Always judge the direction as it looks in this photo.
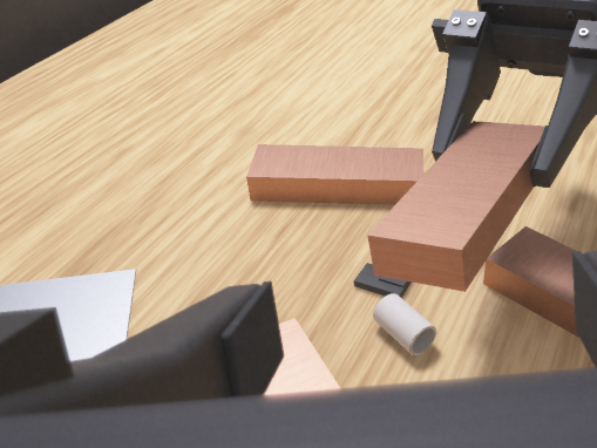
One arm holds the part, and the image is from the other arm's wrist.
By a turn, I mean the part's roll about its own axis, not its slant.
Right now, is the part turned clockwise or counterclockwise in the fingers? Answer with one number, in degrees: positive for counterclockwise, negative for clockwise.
+4

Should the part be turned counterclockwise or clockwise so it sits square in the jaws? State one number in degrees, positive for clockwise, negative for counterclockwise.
+4
